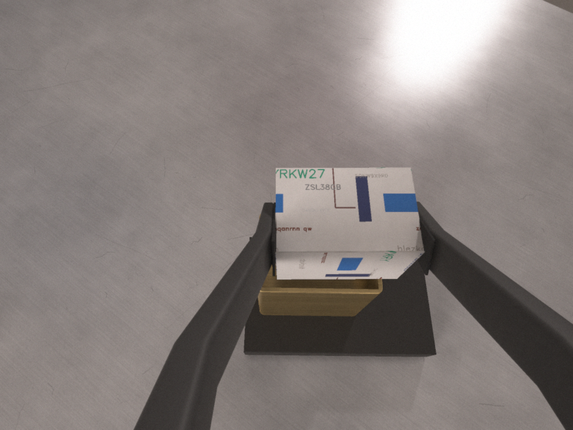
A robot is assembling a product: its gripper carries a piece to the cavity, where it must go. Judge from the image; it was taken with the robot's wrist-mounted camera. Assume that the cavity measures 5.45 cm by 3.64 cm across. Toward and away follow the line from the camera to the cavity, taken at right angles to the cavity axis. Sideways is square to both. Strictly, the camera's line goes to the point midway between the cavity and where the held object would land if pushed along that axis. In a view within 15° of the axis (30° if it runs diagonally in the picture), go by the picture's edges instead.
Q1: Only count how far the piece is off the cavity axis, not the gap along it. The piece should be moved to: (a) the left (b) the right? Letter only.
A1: a

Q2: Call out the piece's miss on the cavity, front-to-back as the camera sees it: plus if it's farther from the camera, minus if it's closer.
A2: +3 mm

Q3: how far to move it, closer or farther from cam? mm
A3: closer, 3 mm

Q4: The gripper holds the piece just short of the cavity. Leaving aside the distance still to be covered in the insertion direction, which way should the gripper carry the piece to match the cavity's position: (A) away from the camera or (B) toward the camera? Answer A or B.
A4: B
